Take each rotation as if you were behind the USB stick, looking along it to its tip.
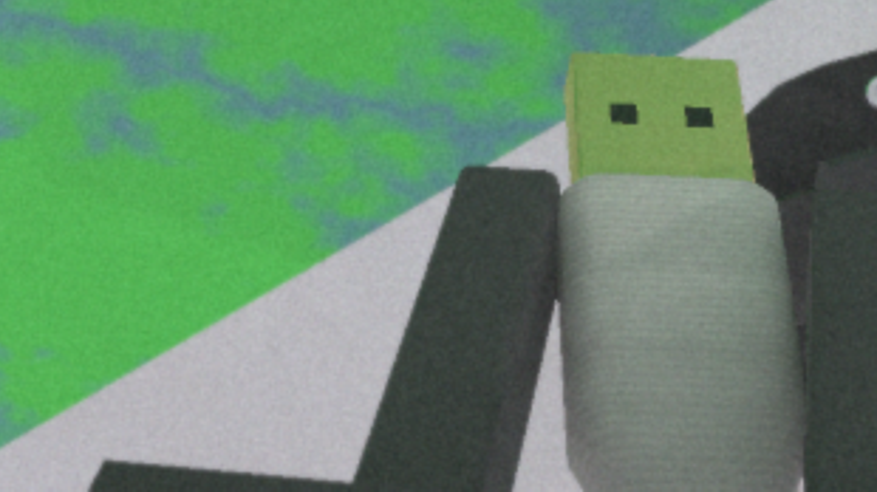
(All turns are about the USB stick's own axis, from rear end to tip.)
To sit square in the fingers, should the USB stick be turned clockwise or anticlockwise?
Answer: Anticlockwise
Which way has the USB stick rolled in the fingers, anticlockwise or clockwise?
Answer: Clockwise
